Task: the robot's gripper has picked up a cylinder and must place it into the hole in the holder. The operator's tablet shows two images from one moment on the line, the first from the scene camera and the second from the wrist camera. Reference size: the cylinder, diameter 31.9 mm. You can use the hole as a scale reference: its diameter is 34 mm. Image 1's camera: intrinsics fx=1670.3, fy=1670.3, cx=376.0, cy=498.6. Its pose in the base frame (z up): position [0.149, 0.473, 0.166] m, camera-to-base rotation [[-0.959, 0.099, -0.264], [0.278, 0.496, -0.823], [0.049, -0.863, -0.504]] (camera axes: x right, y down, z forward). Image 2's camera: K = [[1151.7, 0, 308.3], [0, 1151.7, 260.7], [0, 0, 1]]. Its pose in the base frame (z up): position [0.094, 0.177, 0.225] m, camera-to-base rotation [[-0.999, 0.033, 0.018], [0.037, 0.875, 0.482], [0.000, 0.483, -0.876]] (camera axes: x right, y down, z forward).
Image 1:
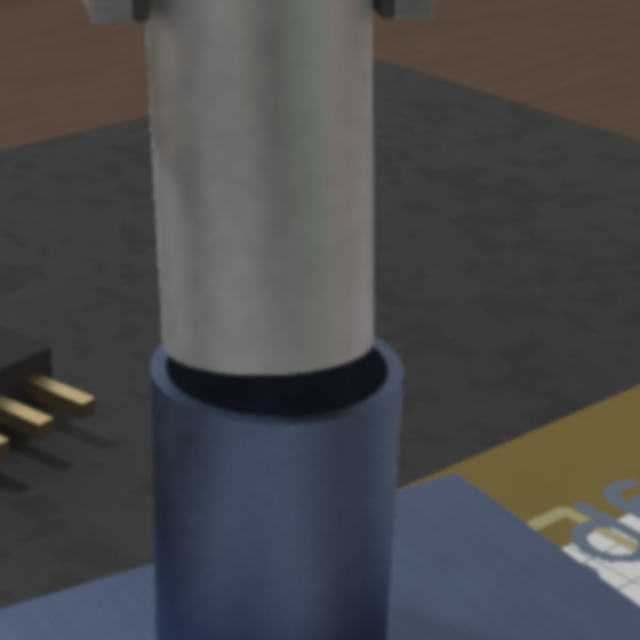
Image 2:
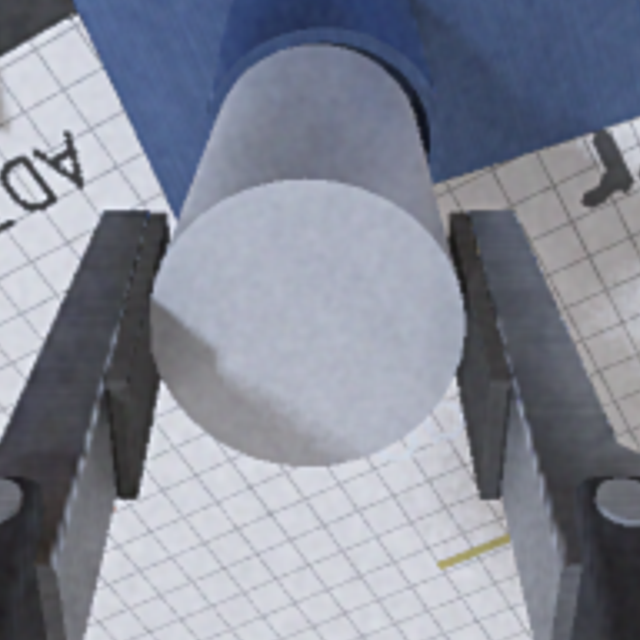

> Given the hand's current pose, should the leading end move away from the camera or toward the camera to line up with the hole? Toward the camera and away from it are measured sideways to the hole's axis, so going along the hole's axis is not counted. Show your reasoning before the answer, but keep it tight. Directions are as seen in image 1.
Image 1: leading end at [268, 340], hole at [277, 365]
Image 2: leading end at [316, 146], hole at [323, 145]
Let g be the gap along the axis, d the offset away from image 1's camera, and s the offset to the right in image 1
s ≈ -1.4 mm
In image 1 it looks 3.8 mm out along the axis: 0.9 g + 0.44 d = 3.8
In image 2 it looks 0.2 mm out along the axis: 0.39 g - 0.89 d + 0.21 s = 0.2
Solving: g = 3.7 mm, d = 1.1 mm
Answer: Toward
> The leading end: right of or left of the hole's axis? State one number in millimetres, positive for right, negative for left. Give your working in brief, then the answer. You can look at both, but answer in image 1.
Leading end at [268, 340], hole at [277, 365]
Gap along the axis ≈ 3.7 mm
Pushed straight in, it lands at [268, 362]
Its miss has a component of 9.3 px left
Scale that way ≈ 6.57 px/mm
Offset = 9.3 / 6.57 = 1.4 mm
Answer: -1.4
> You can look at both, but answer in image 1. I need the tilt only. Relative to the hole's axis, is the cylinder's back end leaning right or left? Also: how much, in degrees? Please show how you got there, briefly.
Leading end at [268, 340]
30 mm back along its center line: [262, 142]
If it were straight, that would be at [272, 148]
The difference has a component of 9.8 px left
At about 6.98 px/mm, that's 9.8 / 6.98 = 1.4 mm
Its back end leans asin(1.4 / 30) = 3° that way, so its leading end points right
Answer: Left, 3°
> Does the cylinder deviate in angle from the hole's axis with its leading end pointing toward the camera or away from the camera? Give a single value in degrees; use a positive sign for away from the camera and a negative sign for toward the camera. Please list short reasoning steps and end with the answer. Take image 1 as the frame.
If it were straight, the cylinder would be seen about 65° from end-on
It's seen about 72° from end-on
Its back end leans 72 - 65 = 7° away from the camera, so its leading end points toward the camera
Answer: -7
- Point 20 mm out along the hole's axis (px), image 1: [280, 242]
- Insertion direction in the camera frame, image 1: [-0.05, 0.86, 0.50]
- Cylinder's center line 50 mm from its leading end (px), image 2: [310, 264]
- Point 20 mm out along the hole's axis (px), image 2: [325, 199]
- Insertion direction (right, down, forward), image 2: [0.00, -0.48, 0.88]
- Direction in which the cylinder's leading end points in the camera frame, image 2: [0.02, -0.36, 0.93]
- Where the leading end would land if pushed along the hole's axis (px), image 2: [316, 137]
